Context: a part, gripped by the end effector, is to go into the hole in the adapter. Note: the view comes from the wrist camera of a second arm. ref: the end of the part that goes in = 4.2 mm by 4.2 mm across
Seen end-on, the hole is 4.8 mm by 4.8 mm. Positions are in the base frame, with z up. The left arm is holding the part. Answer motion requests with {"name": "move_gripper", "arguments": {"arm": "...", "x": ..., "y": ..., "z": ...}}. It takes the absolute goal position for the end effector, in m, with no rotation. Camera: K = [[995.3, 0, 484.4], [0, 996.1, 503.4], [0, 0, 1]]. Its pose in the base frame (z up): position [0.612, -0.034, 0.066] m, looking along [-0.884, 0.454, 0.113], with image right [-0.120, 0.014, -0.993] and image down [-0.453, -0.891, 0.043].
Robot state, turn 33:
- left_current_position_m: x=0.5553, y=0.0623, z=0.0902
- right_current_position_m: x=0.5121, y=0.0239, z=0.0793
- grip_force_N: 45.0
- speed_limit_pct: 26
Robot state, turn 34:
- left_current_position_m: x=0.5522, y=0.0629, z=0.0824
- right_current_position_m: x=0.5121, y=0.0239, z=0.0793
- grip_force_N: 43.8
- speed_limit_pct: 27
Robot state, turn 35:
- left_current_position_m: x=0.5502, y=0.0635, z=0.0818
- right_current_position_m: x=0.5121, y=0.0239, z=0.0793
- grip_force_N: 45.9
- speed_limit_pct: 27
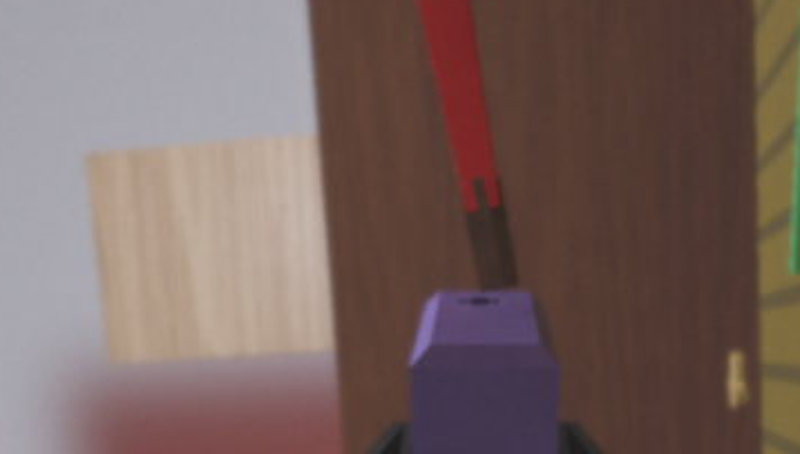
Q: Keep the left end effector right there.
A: {"name": "move_gripper", "arguments": {"arm": "left", "x": 0.5502, "y": 0.0635, "z": 0.0818}}

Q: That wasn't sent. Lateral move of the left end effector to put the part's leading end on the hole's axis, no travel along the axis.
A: {"name": "move_gripper", "arguments": {"arm": "left", "x": 0.5479, "y": 0.0666, "z": 0.0842}}

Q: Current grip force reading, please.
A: 45.9 N
